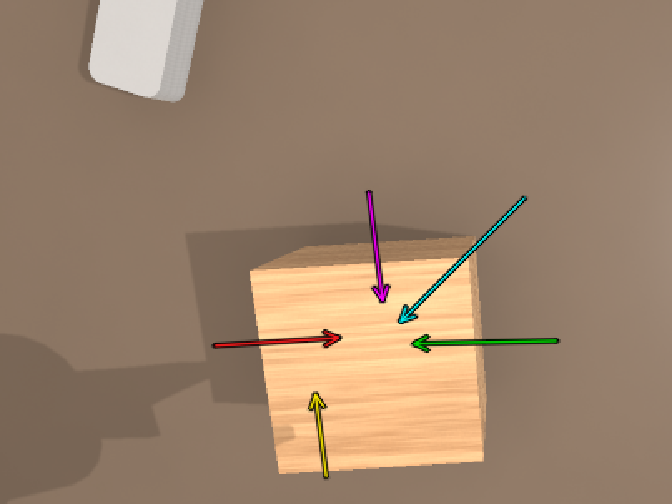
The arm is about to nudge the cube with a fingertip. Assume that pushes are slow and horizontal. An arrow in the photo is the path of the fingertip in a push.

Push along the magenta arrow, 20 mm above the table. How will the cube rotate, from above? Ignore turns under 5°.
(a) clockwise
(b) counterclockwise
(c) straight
c
